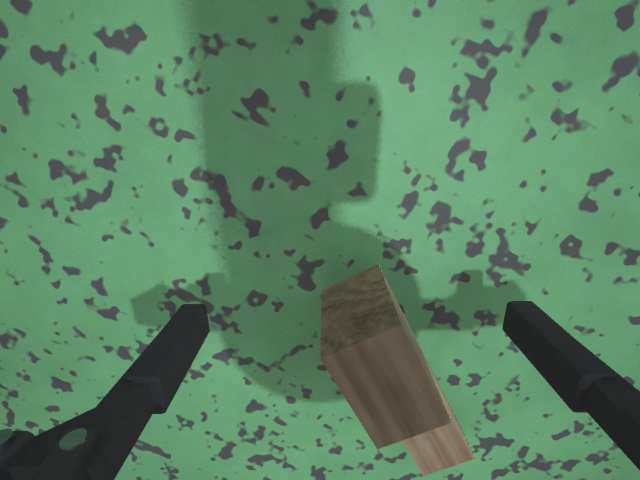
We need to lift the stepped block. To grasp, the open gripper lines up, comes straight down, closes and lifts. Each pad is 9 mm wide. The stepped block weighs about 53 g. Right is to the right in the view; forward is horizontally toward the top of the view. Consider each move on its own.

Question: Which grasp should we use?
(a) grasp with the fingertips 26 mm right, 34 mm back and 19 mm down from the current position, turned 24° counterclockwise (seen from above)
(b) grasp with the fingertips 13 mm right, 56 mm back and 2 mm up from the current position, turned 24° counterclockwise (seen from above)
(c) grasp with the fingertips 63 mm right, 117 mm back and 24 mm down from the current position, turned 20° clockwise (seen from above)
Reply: (a)

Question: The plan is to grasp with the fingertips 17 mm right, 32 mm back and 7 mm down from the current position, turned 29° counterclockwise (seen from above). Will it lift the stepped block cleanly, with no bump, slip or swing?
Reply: Yes

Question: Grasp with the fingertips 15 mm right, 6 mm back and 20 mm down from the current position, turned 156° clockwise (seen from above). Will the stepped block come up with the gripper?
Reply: Yes.

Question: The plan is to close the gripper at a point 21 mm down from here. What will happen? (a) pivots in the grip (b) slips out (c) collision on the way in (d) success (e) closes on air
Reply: b

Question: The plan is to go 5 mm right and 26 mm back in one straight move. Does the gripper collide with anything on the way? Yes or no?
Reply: No

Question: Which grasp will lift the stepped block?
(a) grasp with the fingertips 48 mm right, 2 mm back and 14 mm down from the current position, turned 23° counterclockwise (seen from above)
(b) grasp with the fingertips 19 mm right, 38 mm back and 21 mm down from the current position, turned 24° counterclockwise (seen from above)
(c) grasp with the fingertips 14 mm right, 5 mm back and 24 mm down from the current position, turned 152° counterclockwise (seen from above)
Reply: (b)

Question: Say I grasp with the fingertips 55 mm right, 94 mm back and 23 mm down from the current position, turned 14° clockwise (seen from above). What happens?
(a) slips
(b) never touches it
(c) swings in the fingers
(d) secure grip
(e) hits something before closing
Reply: a

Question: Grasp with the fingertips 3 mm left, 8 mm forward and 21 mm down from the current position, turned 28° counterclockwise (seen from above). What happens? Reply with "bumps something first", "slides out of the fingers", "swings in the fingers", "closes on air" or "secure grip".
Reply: closes on air

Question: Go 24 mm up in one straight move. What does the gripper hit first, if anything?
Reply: Nothing
